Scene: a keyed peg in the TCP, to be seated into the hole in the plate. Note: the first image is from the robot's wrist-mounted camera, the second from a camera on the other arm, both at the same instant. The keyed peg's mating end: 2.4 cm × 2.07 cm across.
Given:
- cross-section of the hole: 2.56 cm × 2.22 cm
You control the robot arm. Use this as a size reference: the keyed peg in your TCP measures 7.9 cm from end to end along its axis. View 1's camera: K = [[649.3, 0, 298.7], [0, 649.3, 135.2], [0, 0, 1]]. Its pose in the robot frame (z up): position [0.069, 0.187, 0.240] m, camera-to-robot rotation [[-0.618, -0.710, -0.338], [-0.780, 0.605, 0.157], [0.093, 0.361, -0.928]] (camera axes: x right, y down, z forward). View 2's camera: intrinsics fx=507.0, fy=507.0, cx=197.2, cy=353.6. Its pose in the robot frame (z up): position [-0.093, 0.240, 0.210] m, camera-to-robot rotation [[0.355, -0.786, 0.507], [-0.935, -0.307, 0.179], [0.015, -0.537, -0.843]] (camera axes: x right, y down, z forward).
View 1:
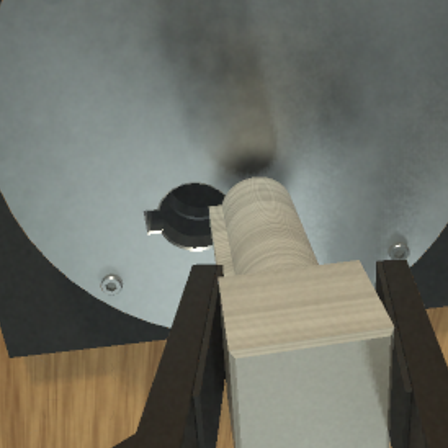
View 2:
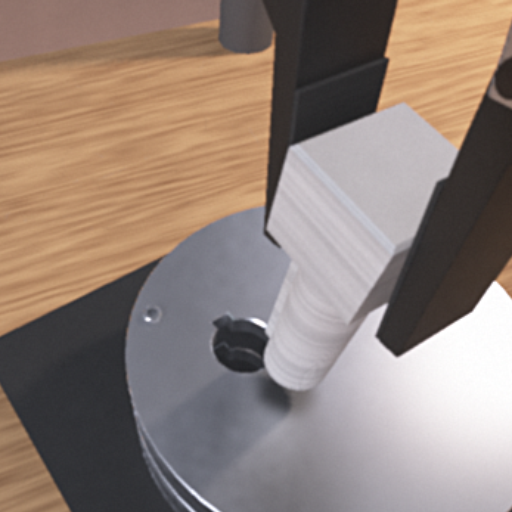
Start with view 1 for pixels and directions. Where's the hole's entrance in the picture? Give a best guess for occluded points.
(195, 217)
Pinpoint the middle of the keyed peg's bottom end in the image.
(256, 208)
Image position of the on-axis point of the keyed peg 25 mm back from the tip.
(269, 253)
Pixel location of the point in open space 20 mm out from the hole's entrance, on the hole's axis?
(191, 252)
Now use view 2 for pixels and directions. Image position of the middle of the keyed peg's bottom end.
(295, 361)
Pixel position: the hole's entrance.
(244, 344)
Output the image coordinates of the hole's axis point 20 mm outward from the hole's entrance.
(249, 309)
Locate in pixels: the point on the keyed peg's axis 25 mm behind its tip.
(317, 320)
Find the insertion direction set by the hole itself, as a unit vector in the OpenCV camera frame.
[-0.02, 0.54, 0.84]
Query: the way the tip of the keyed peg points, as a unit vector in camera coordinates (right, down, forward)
[-0.07, 0.46, 0.88]
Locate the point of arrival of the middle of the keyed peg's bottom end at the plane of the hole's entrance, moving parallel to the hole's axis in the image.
(291, 375)
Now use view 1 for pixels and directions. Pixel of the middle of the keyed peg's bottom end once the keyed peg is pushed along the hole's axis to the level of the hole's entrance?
(255, 194)
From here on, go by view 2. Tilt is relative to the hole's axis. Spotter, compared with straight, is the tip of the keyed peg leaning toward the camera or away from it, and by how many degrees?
Away from the camera, 4°
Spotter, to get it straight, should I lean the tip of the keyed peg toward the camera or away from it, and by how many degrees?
Toward the camera, 4°
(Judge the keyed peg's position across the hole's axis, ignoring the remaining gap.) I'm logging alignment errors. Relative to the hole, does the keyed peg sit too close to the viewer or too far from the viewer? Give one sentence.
It sits too close to the viewer.
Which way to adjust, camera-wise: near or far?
Far.
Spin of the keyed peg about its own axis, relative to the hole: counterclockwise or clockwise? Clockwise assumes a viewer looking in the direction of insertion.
Clockwise
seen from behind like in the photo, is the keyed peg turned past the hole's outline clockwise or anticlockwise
clockwise
